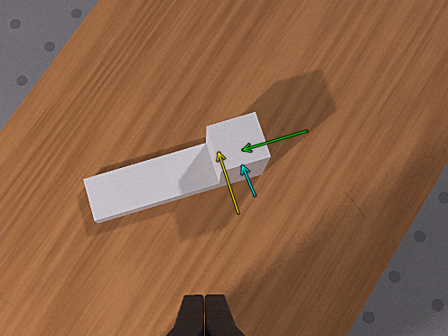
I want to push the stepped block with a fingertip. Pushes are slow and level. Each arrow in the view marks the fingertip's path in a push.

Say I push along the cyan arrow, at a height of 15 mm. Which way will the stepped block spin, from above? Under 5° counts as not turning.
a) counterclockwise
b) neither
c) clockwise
a
